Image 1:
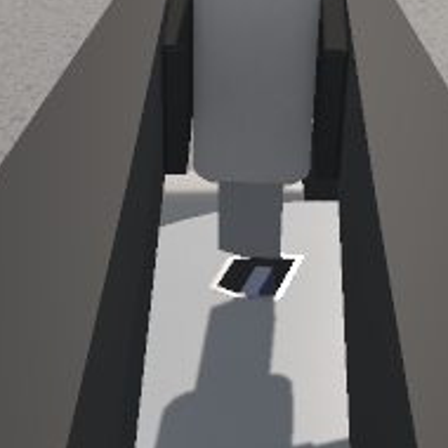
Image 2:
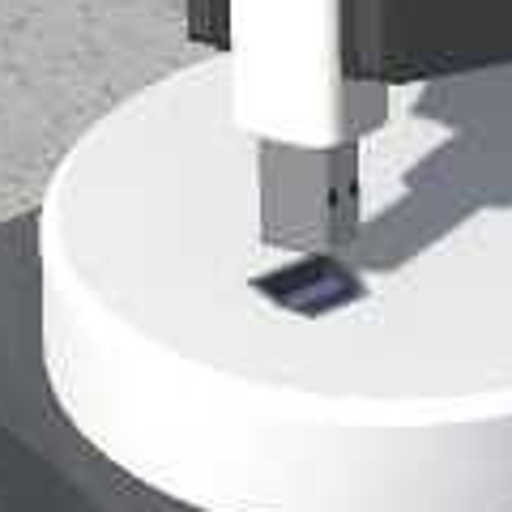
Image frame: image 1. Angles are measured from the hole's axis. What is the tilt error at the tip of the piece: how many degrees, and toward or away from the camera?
11° away from the camera
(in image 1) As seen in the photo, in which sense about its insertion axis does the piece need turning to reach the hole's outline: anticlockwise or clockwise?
clockwise
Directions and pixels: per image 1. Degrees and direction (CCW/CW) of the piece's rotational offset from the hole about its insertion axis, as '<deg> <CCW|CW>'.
18 CCW
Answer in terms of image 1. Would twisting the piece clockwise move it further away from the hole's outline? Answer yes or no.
No
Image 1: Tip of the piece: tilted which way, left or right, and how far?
8° to the left
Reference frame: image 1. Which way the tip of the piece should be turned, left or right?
It should be turned to the right.
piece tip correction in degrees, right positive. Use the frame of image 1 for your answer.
8
